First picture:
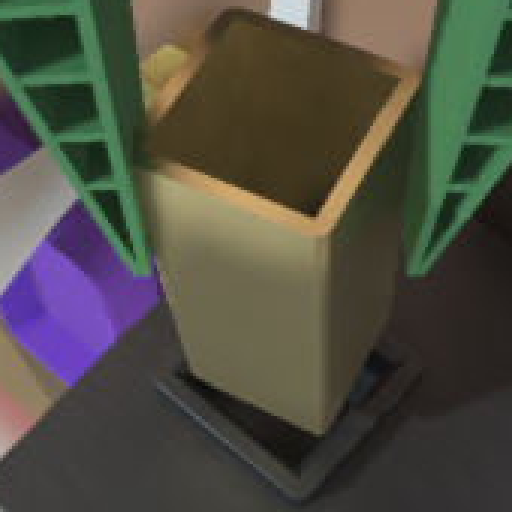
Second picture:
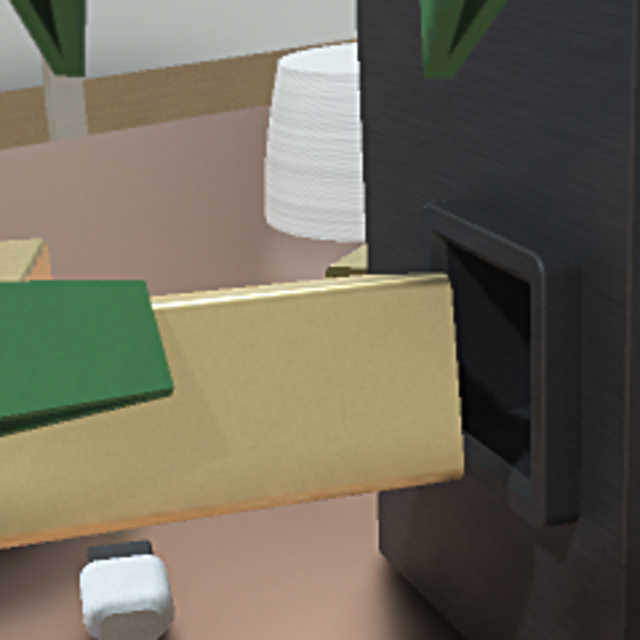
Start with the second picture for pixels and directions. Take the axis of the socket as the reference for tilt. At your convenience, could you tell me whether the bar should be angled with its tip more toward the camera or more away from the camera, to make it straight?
Toward
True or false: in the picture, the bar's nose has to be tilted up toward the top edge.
True
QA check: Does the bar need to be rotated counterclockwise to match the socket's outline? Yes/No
No
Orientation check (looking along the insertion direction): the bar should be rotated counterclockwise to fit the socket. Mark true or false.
False
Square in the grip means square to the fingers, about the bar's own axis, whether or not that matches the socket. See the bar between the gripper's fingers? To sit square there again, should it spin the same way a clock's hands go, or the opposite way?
It should spin the opposite way to a clock's hands, by 28°.
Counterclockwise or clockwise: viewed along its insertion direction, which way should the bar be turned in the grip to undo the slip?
It should be turned counterclockwise in the grip.
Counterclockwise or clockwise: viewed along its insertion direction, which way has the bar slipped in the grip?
It has slipped clockwise in the grip.
